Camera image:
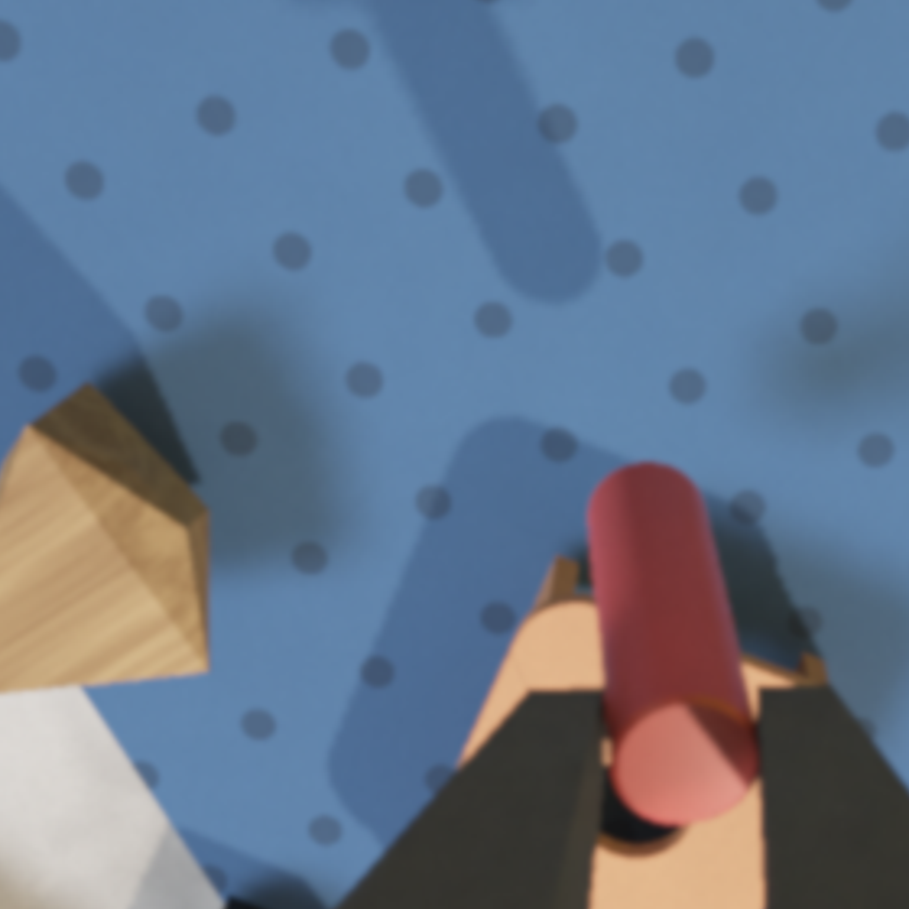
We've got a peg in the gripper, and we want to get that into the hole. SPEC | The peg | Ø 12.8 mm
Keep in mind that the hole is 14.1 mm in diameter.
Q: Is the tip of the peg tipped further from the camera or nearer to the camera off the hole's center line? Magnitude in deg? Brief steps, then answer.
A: If it were straight, the peg would be seen about 21° from end-on
It's seen about 26° from end-on
Its tail end leans 26 - 21 = 5° further from the camera, so its tip points nearer to the camera
Final answer: 5 degrees nearer

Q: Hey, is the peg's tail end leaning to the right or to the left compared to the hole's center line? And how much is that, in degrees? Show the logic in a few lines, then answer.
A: Tip at [646, 512]
30 mm back along its center line: [668, 650]
If it were straight, that would be at [640, 628]
The difference has a component of 29.1 px to the right
At about 10.76 px/mm, that's 29.1 / 10.76 = 2.7 mm
Its tail end leans asin(2.7 / 30) = 5° that way, so its tip points to the left
Final answer: 5 degrees right

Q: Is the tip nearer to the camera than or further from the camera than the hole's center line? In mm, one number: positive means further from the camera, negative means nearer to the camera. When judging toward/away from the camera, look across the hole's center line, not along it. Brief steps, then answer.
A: Tip at [646, 512], hole at [636, 808]
Gap along the axis ≈ 7.1 mm
Pushed straight in, it lands at [647, 490]
Its miss has a component of 318.0 px nearer to the camera
Scale that way ≈ 7.74 px/mm
Offset = 318.0 / 7.74 = 41.1 mm
Final answer: -41.1

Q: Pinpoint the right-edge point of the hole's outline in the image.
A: [694, 810]

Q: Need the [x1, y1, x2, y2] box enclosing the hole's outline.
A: [577, 756, 694, 858]

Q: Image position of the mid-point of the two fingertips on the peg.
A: [681, 709]

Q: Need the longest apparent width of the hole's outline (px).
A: 116

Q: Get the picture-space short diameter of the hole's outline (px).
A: 101

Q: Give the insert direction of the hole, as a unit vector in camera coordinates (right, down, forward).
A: [-0.02, -0.33, 0.94]
